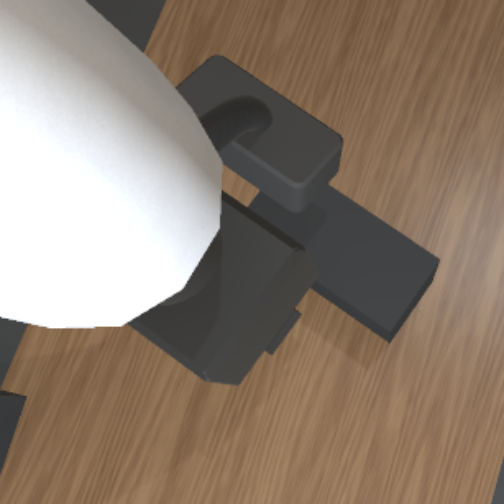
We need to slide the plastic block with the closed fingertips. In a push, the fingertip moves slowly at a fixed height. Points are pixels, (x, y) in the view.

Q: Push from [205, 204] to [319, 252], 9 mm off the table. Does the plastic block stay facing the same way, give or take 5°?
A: Yes
